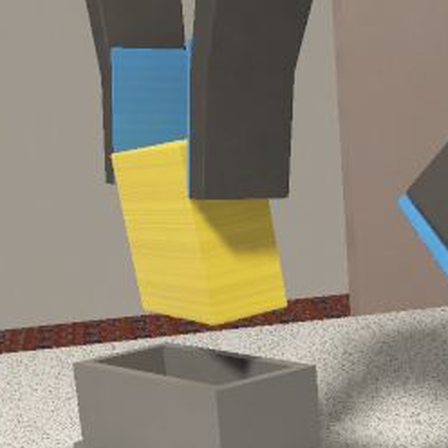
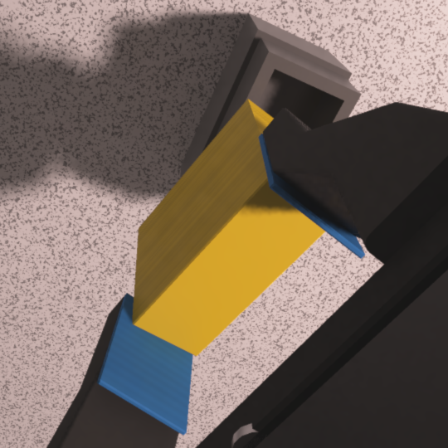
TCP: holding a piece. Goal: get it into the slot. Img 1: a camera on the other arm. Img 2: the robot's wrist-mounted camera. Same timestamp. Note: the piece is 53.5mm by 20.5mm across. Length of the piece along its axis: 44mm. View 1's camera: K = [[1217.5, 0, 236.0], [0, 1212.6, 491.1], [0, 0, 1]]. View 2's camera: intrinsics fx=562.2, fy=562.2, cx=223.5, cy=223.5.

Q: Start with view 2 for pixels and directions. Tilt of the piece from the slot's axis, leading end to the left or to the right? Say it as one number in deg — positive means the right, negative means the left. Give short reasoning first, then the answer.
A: Leading end at x=216, y=184
30 mm back along its center line: x=225, y=240
If it were straight, that would be at x=220, y=231
The difference has a component of 3.3 px to the right
At about 3.85 px/mm, that's 3.3 / 3.85 = 0.9 mm
Its rear end leans asin(0.9 / 30) = 2° that way, so its leading end points to the left
Answer: -2
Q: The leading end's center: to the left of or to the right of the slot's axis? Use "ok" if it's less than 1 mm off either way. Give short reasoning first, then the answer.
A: Leading end at x=216, y=184, slot at x=268, y=165
Gap along the axis ≈ 11.3 mm
Pushed straight in, it lands at x=215, y=170
Its miss has a component of 52.9 px to the left
Scale that way ≈ 3.1 px/mm
Offset = 52.9 / 3.1 = 17.1 mm
Answer: Left
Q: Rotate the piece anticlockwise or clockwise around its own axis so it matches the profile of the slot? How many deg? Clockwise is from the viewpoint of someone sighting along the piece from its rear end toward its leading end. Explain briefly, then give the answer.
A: Across its leading end, its midline runs from x=164, y=242 to x=274, y=118
Matched to the slot, that would run from x=183, y=251 to x=255, y=107
So it's rolled about 15° clockwise
Answer: Anticlockwise, 15 degrees
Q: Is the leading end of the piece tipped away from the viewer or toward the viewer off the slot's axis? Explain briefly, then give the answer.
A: Leading end at x=216, y=184
30 mm back along its center line: x=225, y=240
If it were straight, that would be at x=220, y=231
The difference has a component of 9.5 px away from the viewer
At about 3.36 px/mm, that's 9.5 / 3.36 = 2.8 mm
Its rear end leans asin(2.8 / 30) = 5° that way, so its leading end points toward the viewer
Answer: Toward
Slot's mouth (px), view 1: x=188, y=363
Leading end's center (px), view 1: x=211, y=309
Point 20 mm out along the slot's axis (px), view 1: x=180, y=287
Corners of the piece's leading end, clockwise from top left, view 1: x=143, y=311, x=208, y=294, x=287, y=307, x=214, y=326
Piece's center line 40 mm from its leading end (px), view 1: x=182, y=159
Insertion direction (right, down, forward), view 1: [0.09, 0.95, 0.30]
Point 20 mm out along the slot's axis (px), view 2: x=276, y=191
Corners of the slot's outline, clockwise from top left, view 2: x=274, y=68, x=344, y=100, x=262, y=248, x=199, y=224
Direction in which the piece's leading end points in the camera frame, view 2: [-0.09, -0.54, 0.83]
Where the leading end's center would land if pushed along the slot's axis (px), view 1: x=215, y=350
